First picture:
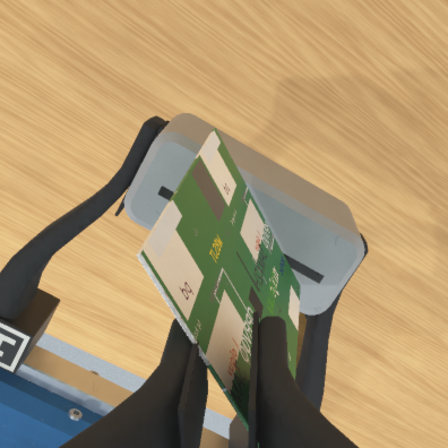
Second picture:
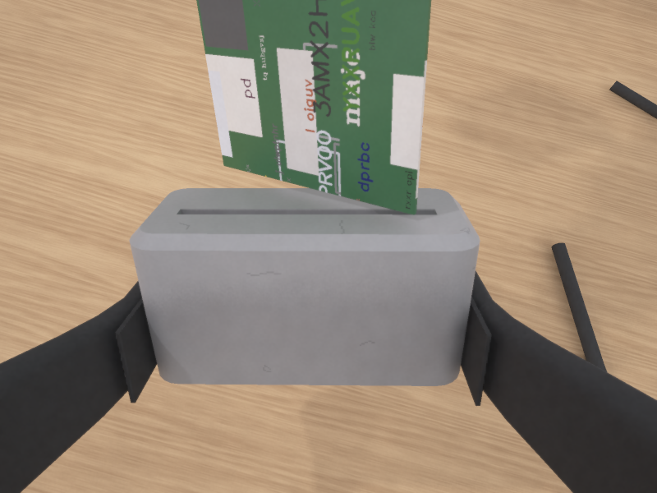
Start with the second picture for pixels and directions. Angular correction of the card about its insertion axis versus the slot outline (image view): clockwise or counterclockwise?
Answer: counterclockwise
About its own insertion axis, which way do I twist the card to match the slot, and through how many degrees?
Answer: Counterclockwise, through 32.5 degrees.
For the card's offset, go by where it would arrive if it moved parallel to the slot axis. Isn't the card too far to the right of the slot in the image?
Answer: Yes
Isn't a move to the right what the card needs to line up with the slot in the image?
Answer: No
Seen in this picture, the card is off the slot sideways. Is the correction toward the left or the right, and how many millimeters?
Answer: Toward the left, 0.7 mm
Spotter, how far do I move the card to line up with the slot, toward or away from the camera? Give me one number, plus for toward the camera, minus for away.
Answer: +9.6 mm
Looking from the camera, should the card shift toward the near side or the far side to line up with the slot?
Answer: Near side
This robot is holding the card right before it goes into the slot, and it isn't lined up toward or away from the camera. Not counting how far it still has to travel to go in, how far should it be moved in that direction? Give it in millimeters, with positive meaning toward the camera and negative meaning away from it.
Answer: +9.6 mm
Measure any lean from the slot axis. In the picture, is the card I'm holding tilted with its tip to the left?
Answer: No
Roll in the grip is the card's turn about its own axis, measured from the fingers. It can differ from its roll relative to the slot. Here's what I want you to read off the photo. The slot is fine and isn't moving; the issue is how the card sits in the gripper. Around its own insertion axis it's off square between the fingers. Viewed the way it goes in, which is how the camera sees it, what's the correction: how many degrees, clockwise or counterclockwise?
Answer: 27.1 degrees clockwise
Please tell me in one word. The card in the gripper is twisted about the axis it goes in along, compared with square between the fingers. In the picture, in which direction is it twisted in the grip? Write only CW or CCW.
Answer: CCW
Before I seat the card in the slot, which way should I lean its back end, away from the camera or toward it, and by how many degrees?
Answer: Away from the camera, by 4.8 degrees.
